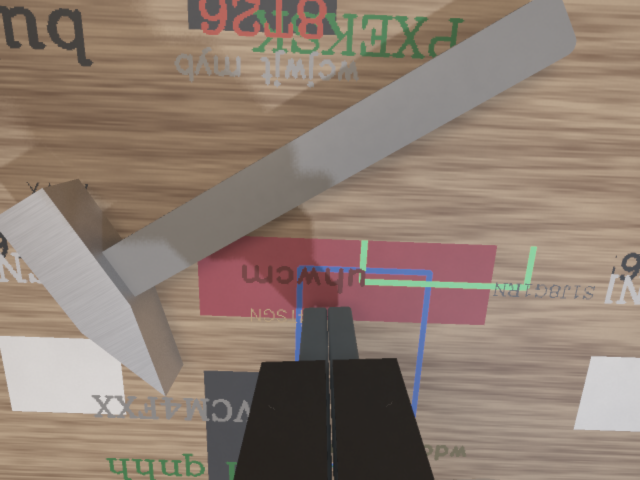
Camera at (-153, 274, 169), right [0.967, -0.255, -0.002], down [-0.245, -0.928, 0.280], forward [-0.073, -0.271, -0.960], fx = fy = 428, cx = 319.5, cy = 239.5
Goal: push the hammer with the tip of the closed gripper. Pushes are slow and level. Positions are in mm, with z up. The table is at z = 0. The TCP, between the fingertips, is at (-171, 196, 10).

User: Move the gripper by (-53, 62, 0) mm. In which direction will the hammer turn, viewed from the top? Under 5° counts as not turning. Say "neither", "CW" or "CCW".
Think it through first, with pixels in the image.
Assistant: The push goes from (327, 319) to (152, 208).
In the image, it goes mostly left.
The center of mass is at (122, 263).
The push's line passes above the center of mass.
Pushing left, above the center of mass, turns it counterclockwise.
Answer: CCW

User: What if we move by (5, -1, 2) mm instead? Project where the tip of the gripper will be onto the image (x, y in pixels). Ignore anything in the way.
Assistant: (341, 320)

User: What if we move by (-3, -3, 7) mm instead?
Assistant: (323, 335)

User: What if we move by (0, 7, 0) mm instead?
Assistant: (322, 303)

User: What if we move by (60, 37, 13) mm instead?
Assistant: (468, 202)

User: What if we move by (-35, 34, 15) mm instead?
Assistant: (210, 278)

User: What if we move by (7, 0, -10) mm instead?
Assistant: (344, 304)
